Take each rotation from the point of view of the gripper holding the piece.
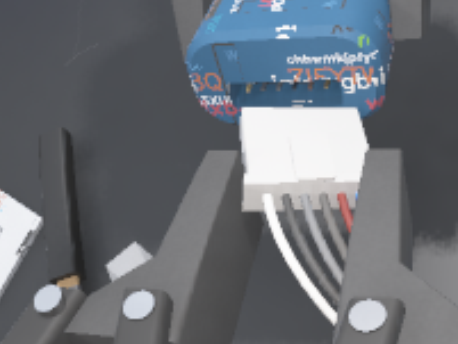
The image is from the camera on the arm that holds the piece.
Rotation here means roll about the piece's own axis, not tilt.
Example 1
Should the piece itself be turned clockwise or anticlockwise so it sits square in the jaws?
Anticlockwise
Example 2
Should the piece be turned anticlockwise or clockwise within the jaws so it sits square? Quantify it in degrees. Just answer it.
Anticlockwise, 17 deg
